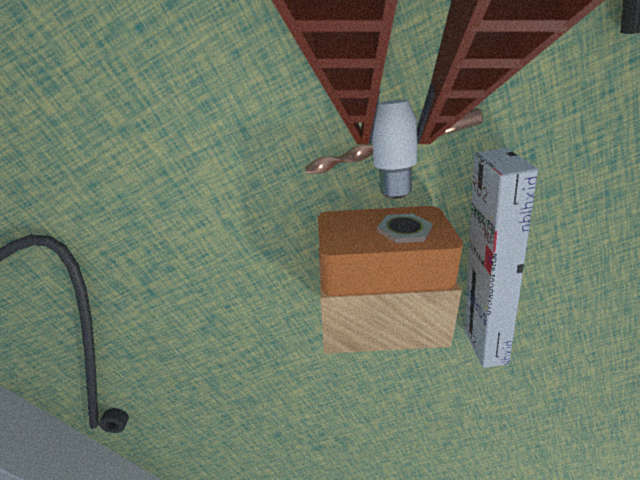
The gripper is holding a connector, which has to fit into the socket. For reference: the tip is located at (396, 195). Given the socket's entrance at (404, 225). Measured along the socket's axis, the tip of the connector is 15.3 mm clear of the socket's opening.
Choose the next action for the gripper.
Swing the connector's rear end 5.0° right and 4.2° toward the camera, pivoting on its tip. Shift the connector 0.5 cm right and 0.1 cm away from the camera. Then guide it straight in.
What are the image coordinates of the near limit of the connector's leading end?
(395, 198)
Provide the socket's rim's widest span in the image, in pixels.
32
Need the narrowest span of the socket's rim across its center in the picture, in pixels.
15
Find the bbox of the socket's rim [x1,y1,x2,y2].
[389, 218, 420, 233]
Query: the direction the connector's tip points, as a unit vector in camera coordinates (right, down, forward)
[0.12, 0.89, 0.44]
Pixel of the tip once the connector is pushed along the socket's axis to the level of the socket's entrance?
(394, 226)
